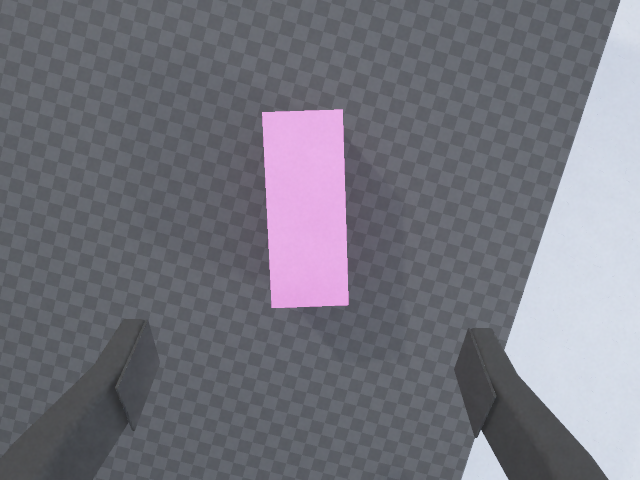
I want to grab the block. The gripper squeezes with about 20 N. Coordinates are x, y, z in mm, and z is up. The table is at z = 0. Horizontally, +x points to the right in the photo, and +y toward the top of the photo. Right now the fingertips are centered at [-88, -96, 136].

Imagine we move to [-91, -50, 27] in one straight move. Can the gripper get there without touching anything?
Yes
